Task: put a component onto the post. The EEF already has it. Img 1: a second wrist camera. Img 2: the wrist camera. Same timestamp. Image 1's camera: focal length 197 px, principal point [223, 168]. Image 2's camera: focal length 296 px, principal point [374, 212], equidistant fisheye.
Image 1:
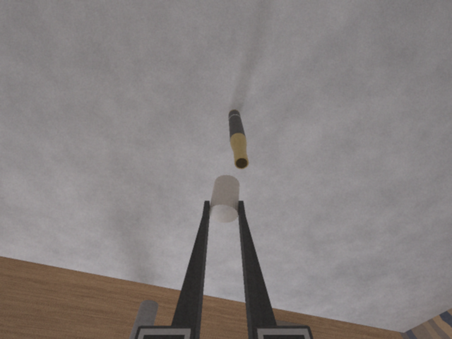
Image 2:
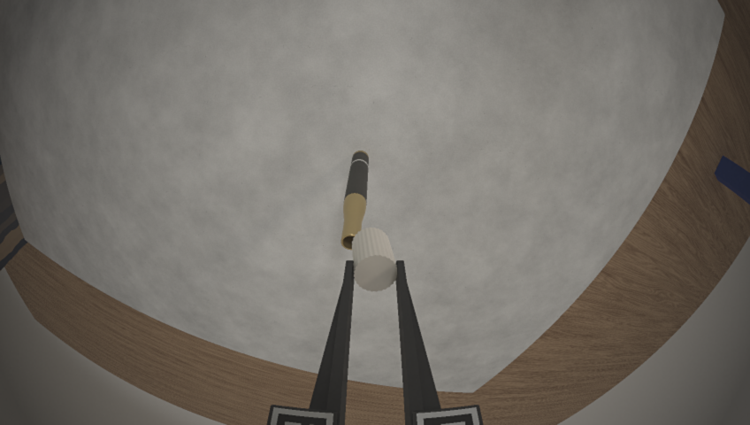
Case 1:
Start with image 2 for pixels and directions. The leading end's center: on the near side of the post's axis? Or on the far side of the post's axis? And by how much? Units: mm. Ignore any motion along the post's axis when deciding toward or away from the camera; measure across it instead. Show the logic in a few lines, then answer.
Image 2: leading end at [370, 244], post at [350, 242]
Image 1: leading end at [226, 184], post at [241, 163]
Let g be the gap along the axis, d the offset away from image 2's camera, and s the offset to the right in image 2
s ≈ 9.6 mm
In image 2 it looks -0.2 mm out along the axis: 0.61 g + 0.79 d - 0.04 s = -0.2
In image 1 it looks 12.3 mm out along the axis: 0.5 g - 0.84 d - 0.23 s = 12.3
Solving: g = 12.8 mm, d = -9.7 mm
=> 9.7 mm to the near side
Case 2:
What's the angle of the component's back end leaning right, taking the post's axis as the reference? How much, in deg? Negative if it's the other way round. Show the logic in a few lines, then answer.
Leading end at [370, 244]
20 mm back along its center line: [374, 268]
If it were straight, that would be at [370, 274]
The difference has a component of 4.1 px right
At about 2.51 px/mm, that's 4.1 / 2.51 = 1.6 mm
Its back end leans asin(1.6 / 20) = 5° that way, so its leading end points left
=> 5
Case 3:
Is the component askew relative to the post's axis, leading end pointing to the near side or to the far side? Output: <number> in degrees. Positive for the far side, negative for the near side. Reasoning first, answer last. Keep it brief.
Leading end at [370, 244]
20 mm back along its center line: [374, 268]
If it were straight, that would be at [370, 274]
The difference has a component of 6.2 px to the near side
At about 1.84 px/mm, that's 6.2 / 1.84 = 3.4 mm
Its back end leans asin(3.4 / 20) = 10° that way, so its leading end points to the far side
=> 10
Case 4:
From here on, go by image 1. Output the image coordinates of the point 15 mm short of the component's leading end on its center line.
[224, 201]
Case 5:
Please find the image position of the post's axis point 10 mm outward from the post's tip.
[242, 170]
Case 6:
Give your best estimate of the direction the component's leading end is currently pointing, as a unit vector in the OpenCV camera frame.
[0.10, -0.64, 0.76]
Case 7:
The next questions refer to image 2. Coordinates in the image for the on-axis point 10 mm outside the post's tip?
[349, 255]
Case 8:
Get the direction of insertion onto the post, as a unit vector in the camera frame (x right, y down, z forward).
[0.00, -0.52, 0.85]
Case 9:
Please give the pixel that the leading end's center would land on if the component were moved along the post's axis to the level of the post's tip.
[371, 228]
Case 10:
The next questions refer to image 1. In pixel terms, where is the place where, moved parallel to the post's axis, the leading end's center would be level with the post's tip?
[226, 173]
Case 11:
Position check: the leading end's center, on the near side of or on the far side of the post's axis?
Far side
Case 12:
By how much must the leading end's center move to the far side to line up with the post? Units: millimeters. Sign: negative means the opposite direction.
-7.8
